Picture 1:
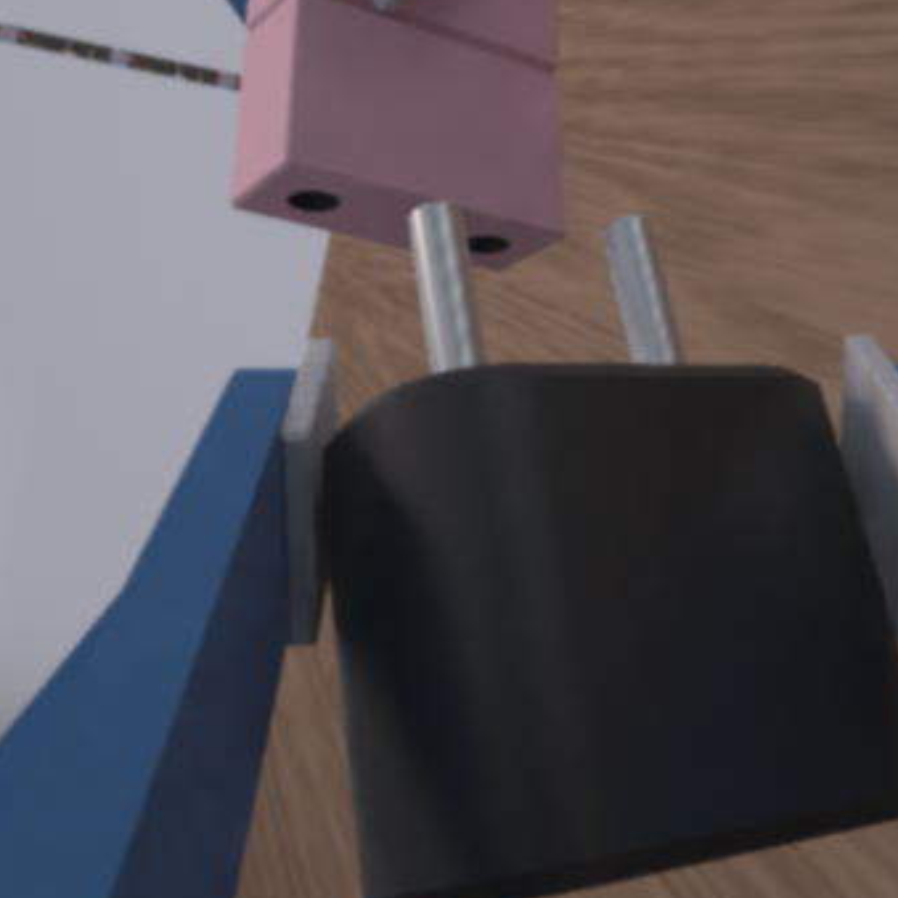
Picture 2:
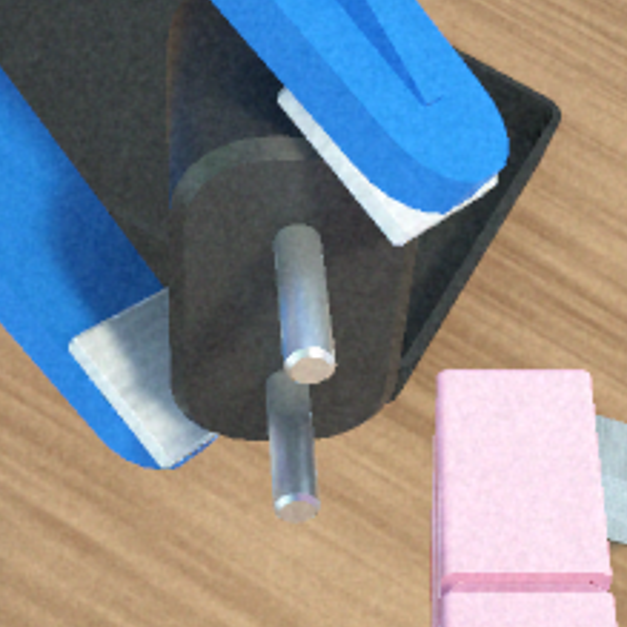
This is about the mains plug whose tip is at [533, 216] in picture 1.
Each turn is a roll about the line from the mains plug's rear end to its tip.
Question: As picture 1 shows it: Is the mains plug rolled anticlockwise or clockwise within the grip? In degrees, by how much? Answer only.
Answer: Clockwise, 28°
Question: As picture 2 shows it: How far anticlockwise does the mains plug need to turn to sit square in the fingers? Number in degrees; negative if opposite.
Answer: -28
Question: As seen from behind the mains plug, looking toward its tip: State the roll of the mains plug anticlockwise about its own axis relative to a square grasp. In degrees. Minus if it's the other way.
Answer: -28
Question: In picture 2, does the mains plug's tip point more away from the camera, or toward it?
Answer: Toward
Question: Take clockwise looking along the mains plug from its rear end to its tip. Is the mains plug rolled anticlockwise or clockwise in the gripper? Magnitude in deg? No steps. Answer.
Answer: Clockwise, 28°
